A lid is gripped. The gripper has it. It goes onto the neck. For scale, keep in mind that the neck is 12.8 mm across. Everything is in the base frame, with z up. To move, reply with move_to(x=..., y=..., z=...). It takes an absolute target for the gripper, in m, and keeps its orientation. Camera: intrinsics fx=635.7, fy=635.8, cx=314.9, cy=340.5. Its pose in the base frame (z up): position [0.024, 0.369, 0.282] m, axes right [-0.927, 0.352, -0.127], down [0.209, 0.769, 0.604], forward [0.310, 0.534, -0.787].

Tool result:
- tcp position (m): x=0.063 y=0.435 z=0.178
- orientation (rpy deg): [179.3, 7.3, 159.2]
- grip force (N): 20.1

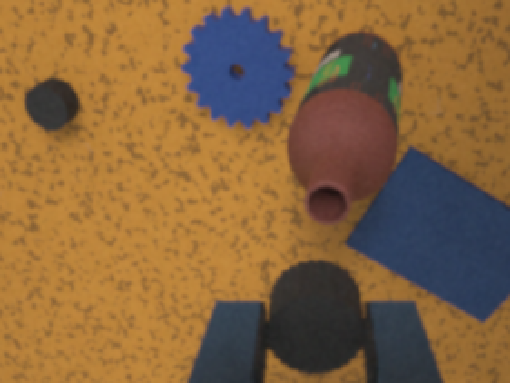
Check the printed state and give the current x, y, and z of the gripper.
x=0.063 y=0.435 z=0.178

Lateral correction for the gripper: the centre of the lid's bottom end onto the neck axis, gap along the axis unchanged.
move_to(x=0.065, y=0.433, z=0.178)
